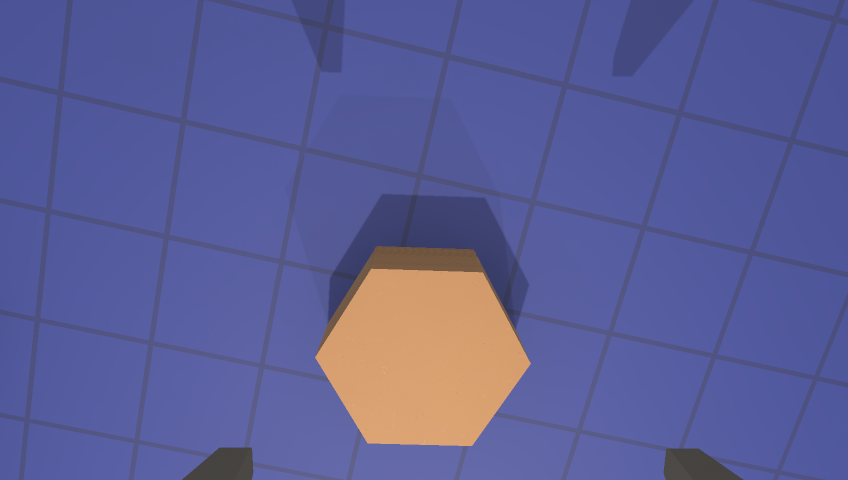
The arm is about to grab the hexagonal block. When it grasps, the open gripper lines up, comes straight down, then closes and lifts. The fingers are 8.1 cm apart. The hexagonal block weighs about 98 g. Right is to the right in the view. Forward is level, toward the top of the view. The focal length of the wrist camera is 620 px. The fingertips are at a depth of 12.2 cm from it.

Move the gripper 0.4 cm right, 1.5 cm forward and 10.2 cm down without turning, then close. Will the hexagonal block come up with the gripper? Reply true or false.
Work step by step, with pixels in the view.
Open fingertips: [335, 256] and [565, 258]
Their height above the table: 1.6 cm
Way in: clear.
The fingers overlap it by 1.6 cm from their tips.
They only catch its edge, so the first finger pushes it aside.
Answer: false

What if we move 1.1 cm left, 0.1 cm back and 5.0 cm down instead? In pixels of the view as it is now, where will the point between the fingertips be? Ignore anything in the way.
[408, 361]

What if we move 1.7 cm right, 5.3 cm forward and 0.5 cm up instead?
[564, 194]
